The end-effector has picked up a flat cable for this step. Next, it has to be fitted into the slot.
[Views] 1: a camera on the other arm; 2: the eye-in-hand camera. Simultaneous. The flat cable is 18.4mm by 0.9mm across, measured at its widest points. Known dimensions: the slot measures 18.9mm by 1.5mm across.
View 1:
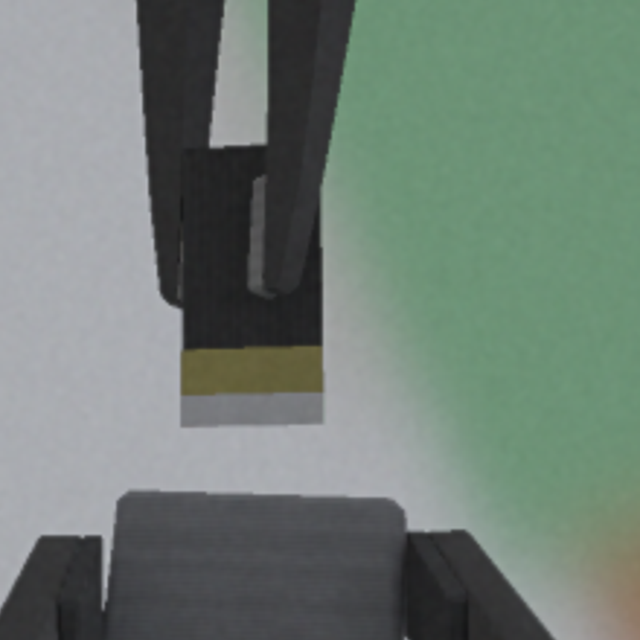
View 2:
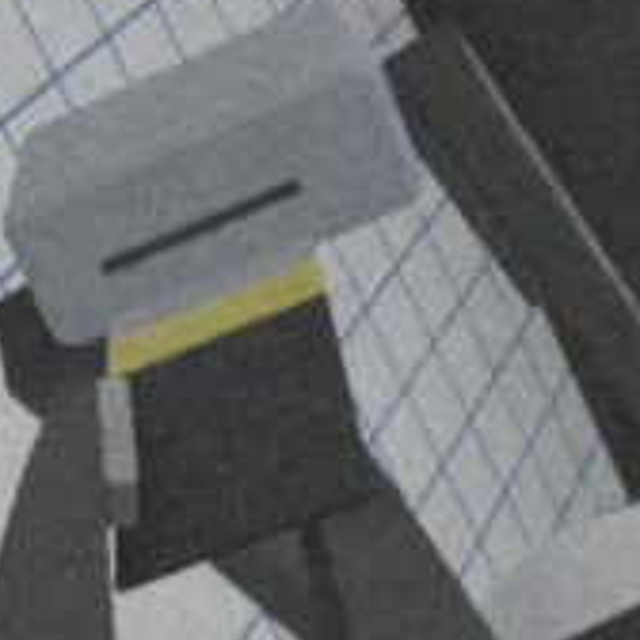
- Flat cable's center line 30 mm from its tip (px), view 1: x=252, y=201
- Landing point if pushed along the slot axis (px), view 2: x=205, y=249
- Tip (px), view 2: x=210, y=282
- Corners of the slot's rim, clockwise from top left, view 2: x=96, y=265, x=295, y=179, x=301, y=194, x=102, y=279
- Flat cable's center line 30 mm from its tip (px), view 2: x=235, y=478
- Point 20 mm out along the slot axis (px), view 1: x=259, y=356

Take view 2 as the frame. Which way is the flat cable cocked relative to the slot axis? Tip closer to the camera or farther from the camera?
Closer

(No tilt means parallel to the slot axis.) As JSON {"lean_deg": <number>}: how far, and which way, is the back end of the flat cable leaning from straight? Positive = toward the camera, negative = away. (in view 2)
{"lean_deg": -9.6}
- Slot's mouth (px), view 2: x=197, y=230
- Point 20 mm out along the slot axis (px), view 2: x=206, y=300

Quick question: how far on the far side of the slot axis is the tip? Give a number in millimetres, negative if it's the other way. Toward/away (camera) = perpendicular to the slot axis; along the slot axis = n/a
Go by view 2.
2

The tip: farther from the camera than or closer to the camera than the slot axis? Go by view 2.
Farther
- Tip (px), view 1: x=251, y=425
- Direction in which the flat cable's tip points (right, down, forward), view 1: [-0.01, 0.97, -0.22]
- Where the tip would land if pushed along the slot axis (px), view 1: x=246, y=499

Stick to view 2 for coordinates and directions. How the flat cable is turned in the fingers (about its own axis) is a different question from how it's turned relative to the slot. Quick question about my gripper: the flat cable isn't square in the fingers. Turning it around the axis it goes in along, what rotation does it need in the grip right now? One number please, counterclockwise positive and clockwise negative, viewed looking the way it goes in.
-26.4°
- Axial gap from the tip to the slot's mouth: 10 mm
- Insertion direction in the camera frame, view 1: [-0.08, 0.93, -0.37]
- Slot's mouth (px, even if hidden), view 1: x=248, y=503

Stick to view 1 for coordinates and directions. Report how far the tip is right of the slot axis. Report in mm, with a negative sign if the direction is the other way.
0
